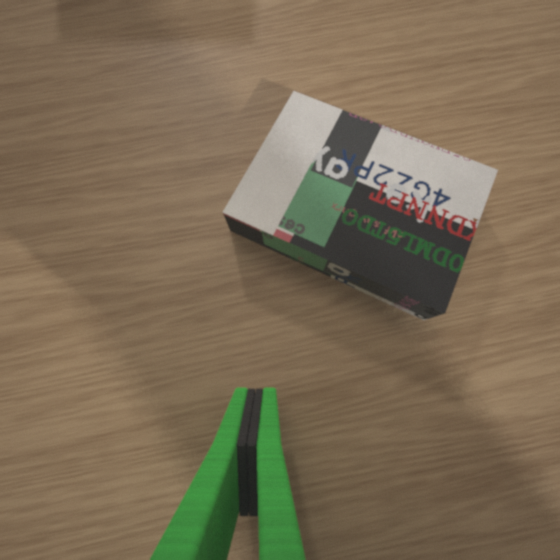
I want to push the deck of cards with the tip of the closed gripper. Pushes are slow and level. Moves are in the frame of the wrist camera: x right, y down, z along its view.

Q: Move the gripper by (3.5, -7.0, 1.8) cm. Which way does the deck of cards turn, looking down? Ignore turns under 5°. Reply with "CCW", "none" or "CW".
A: none
